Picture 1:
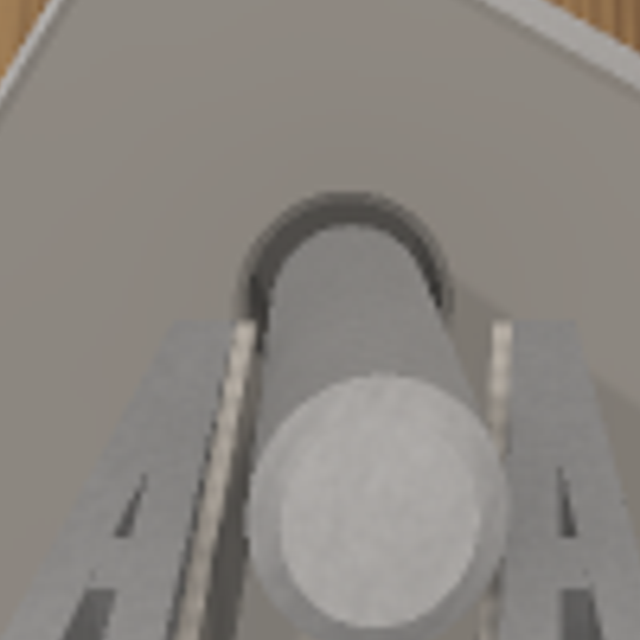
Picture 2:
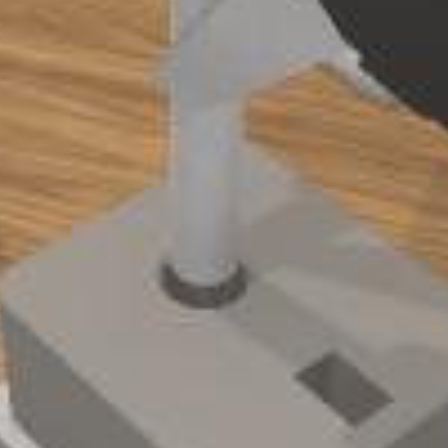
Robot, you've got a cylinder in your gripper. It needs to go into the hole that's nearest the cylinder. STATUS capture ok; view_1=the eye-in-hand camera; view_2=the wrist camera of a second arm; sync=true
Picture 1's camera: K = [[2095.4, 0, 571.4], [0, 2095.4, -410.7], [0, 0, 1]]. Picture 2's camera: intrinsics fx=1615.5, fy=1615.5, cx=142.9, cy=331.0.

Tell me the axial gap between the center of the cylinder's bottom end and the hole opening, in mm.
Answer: 1.7
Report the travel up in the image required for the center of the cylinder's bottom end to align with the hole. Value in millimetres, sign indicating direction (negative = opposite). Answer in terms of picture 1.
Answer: -0.2
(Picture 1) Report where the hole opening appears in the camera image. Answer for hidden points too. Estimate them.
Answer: [344, 303]
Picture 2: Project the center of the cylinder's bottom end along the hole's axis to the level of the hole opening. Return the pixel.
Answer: [204, 273]
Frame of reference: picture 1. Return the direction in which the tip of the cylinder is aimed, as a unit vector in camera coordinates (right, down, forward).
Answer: [-0.12, 0.19, 0.97]
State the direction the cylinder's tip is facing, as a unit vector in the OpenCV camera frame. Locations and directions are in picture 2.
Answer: [0.02, 0.68, 0.73]
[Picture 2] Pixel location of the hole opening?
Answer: [205, 275]
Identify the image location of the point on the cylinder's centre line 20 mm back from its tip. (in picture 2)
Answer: [206, 195]
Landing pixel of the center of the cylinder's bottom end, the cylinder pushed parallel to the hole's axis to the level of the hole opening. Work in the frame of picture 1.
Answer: [348, 301]
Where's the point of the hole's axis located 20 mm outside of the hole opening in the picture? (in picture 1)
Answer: [348, 338]
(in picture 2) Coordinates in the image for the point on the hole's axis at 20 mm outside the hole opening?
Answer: [205, 203]
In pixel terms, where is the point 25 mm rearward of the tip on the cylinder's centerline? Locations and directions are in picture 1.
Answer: [355, 349]
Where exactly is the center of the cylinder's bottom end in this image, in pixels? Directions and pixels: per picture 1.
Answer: [349, 303]
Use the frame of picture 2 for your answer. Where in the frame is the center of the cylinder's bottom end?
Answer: [204, 267]
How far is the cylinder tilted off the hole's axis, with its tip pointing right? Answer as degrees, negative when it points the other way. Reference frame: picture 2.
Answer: 0
